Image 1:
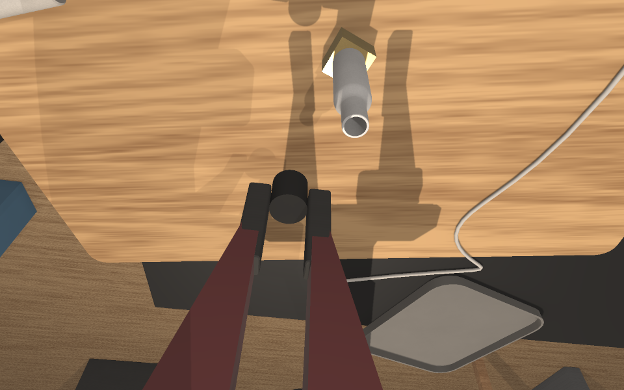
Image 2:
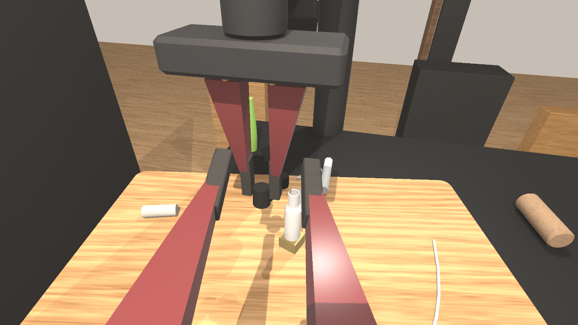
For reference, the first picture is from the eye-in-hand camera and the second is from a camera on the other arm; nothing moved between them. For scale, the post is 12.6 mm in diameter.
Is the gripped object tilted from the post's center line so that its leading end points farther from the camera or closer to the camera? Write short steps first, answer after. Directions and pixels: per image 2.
If it were straight, the gripped object would be seen about 48° from end-on
It's seen about 53° from end-on
Its rear end leans 53 - 48 = 5° farther from the camera, so its leading end points closer to the camera
Answer: closer

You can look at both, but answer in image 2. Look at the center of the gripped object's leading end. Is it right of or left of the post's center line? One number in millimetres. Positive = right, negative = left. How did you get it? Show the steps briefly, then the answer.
Leading end at [261, 203], post at [293, 192]
Gap along the axis ≈ 7.0 mm
Pushed straight on, it lands at [261, 208]
Its miss has a component of 31.9 px left
Scale that way ≈ 0.95 px/mm
Offset = 31.9 / 0.95 = 33.6 mm
Answer: -33.6

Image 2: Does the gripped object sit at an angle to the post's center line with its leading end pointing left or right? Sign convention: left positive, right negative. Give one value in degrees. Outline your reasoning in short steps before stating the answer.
Leading end at [261, 203]
10 mm back along its center line: [261, 195]
If it were straight, that would be at [261, 195]
The difference has a component of 0.4 px right
At about 1.02 px/mm, that's 0.4 / 1.02 = 0.4 mm
Its rear end leans asin(0.4 / 10) = 2° that way, so its leading end points left
Answer: +2

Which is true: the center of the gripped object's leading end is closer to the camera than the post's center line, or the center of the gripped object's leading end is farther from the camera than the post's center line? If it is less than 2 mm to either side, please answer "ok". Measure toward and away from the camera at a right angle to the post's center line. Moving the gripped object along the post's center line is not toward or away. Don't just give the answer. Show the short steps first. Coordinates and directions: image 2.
Image 2: leading end at [261, 203], post at [293, 192]
Image 1: leading end at [290, 184], post at [355, 126]
Let g be the gap along the axis, d the offset away from image 2's camera, and s the offset to the right in image 2
s ≈ -33.5 mm
In image 2 it looks -12.5 mm out along the axis: 0.77 g + 0.64 d + 0.04 s = -12.5
In image 1 it looks 23.7 mm out along the axis: 0.54 g - 0.84 d + 0.05 s = 23.7
Solving: g = 6.9 mm, d = -25.8 mm
Answer: closer
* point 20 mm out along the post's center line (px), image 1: [358, 152]
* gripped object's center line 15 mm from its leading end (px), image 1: [288, 203]
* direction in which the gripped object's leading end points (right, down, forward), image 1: [-0.01, -0.62, 0.79]
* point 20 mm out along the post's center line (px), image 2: [294, 177]
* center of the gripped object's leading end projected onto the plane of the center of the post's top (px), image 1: [291, 175]
